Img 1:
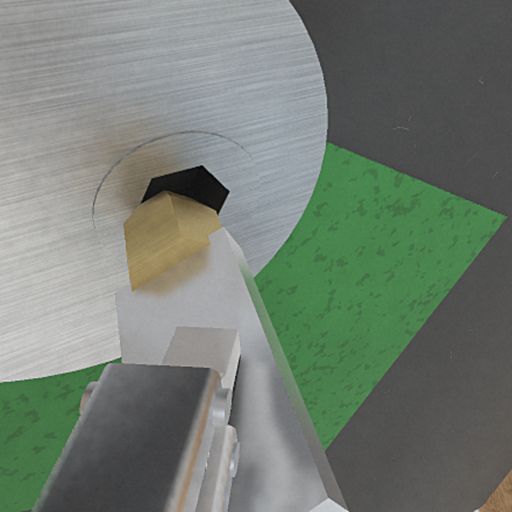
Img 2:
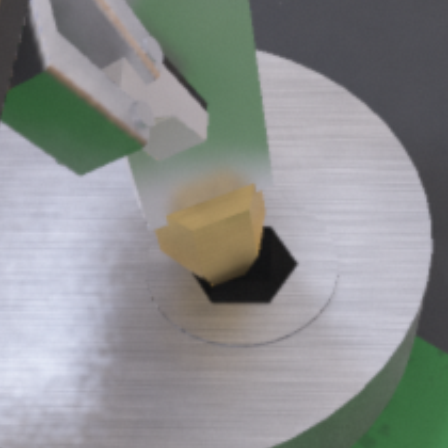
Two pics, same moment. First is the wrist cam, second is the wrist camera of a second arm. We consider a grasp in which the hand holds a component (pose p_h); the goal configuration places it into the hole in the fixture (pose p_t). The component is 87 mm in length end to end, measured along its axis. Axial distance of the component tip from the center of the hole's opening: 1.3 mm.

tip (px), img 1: (165, 213)
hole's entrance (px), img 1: (183, 205)
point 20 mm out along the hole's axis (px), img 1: (205, 249)
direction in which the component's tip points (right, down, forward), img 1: [-0.41, -0.52, 0.75]
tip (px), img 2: (219, 259)
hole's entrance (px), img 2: (241, 263)
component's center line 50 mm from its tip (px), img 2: (185, 103)
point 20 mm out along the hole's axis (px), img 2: (239, 209)
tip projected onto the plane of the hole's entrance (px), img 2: (220, 262)
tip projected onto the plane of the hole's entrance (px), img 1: (164, 210)
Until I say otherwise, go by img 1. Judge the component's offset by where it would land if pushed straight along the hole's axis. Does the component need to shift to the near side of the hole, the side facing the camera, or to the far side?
far
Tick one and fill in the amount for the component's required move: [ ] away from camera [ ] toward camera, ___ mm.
Away from camera, 1.0 mm
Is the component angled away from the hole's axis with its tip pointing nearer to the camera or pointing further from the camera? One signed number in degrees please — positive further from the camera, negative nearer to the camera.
2
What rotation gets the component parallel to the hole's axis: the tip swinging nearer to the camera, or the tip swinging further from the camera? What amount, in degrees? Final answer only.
nearer, 2°
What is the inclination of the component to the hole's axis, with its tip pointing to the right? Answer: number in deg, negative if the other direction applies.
5
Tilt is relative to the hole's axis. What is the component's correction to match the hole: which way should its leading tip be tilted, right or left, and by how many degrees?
Left, 5 degrees
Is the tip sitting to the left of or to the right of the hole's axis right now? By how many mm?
left, 5.2 mm
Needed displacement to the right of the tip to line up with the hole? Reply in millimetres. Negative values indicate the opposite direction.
5.2
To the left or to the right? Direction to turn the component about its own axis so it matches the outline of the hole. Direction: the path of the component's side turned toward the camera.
right
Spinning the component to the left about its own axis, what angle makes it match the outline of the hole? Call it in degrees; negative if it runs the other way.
-23
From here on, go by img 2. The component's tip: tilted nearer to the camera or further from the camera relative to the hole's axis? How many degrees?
nearer, 2°
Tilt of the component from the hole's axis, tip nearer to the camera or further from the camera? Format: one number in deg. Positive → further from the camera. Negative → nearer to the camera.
-2
